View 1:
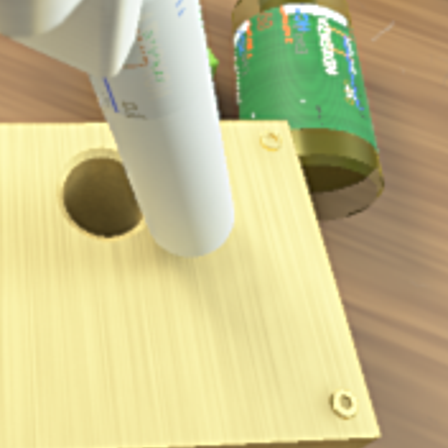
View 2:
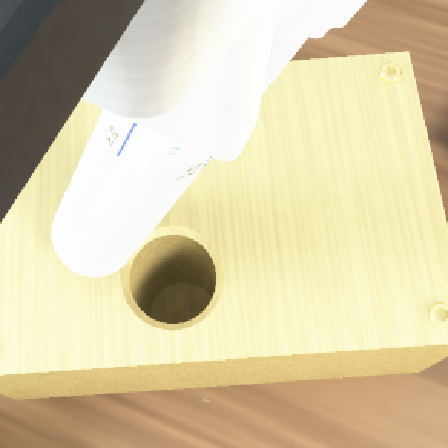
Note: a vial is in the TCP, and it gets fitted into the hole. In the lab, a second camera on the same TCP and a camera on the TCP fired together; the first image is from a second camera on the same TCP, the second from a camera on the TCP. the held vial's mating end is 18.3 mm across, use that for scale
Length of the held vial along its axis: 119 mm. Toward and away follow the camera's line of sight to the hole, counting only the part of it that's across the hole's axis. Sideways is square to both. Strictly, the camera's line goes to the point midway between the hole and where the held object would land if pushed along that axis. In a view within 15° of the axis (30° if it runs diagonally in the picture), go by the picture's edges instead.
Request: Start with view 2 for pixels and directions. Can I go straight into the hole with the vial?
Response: Not yet. Tilt the vial's upper end 18.3° to the left and 2.3° toward the bottom of the picture, pivoting on its tip. Move the vial 16.4 mm to the right and 7.6 mm toward the bottom of the picture. Then slide it straight in.
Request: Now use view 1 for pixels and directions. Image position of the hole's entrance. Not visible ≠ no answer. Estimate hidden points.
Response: (105, 192)
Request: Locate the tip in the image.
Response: (189, 214)
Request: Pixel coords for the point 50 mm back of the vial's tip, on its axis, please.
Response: (156, 94)
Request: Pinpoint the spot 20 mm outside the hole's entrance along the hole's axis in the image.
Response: (118, 147)
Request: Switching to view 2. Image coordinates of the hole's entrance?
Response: (172, 276)
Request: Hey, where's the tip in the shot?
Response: (93, 234)
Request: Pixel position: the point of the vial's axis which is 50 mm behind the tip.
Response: (148, 145)
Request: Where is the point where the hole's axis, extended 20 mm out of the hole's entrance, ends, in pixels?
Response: (166, 254)
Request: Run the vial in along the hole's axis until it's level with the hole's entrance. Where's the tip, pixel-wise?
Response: (97, 242)
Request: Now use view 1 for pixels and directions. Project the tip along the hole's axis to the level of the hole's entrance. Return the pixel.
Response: (183, 228)
